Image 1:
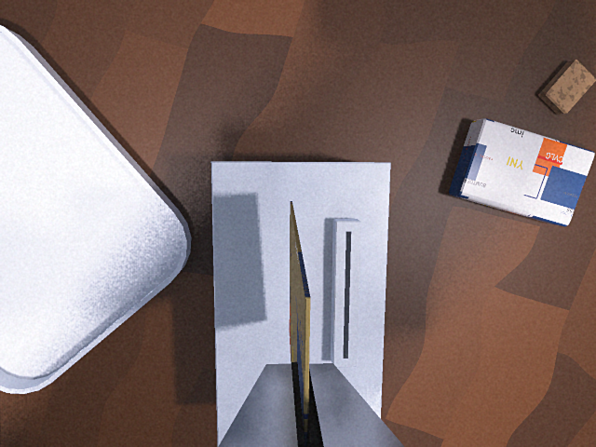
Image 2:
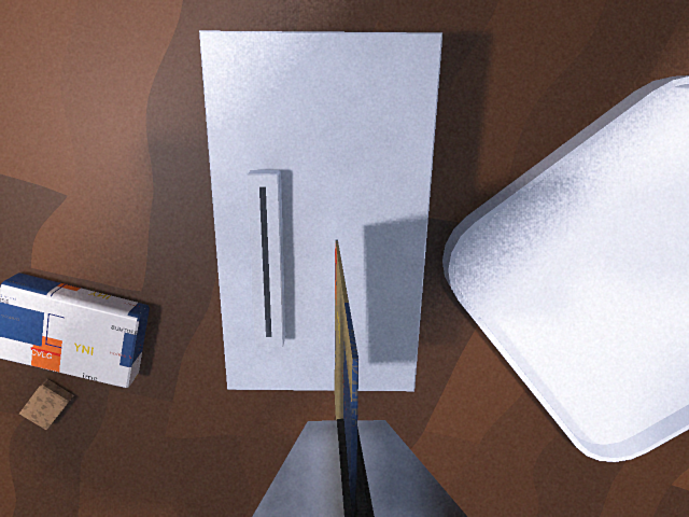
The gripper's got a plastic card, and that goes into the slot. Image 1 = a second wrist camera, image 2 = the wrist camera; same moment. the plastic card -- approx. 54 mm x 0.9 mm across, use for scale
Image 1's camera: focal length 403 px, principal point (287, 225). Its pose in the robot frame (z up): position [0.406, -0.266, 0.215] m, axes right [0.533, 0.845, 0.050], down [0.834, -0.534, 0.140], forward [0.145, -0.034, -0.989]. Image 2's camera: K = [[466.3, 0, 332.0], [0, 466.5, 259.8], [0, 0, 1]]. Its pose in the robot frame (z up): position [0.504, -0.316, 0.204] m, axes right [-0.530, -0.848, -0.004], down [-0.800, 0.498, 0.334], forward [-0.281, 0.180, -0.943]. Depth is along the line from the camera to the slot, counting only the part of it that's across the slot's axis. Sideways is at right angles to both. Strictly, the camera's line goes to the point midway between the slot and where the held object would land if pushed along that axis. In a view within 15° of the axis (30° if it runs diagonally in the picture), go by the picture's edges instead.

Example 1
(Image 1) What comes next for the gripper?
Tilt the plastic card's rear end 4° right and 5° to the near side, pivoting on its tip. Move the plastic card 16.3 mm right and 23.1 mm to the far side. Then guide it straight in.
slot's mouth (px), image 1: (347, 296)
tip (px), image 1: (290, 270)
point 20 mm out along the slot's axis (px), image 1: (357, 313)
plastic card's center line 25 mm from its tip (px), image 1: (293, 297)
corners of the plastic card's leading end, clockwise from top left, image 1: (289, 204), (292, 204), (291, 331), (289, 331)
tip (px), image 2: (336, 319)
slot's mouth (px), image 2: (265, 266)
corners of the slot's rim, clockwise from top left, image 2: (259, 187), (265, 187), (271, 336), (265, 336)
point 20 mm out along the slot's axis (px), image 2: (256, 289)
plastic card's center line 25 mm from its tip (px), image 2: (338, 351)
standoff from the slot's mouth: 11.4 mm
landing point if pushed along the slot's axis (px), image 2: (335, 304)
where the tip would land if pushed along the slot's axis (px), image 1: (289, 263)
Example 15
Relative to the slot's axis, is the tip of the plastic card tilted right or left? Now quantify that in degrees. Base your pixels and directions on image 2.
0°
